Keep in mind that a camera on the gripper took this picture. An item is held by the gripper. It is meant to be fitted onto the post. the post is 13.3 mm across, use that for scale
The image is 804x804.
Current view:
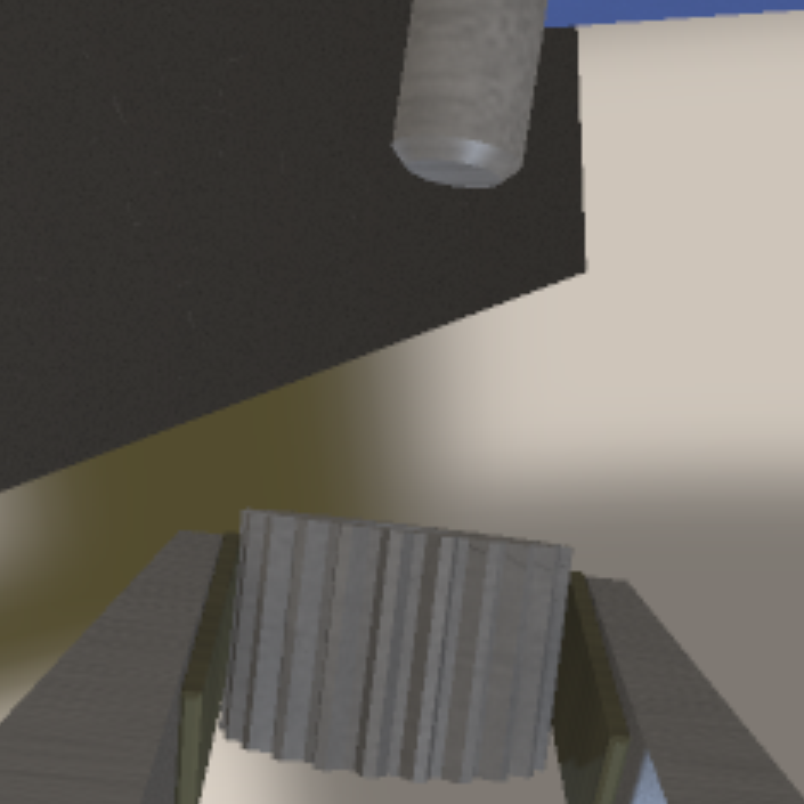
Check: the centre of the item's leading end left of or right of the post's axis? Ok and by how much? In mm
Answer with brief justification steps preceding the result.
Leading end at (408, 527), post at (454, 174)
Gap along the axis ≈ 35.9 mm
Pushed straight on, it lands at (462, 175)
Its miss has a component of 7.9 px right
Scale that way ≈ 9.92 px/mm
Offset = 7.9 / 9.92 = 0.8 mm
Answer: 0.8 mm right
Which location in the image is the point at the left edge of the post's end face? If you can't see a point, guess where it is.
(406, 166)
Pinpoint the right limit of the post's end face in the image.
(501, 181)
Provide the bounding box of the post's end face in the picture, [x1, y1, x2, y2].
[406, 159, 501, 187]
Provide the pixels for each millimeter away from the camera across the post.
2.5
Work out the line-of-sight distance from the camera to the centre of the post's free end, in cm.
13.6 cm
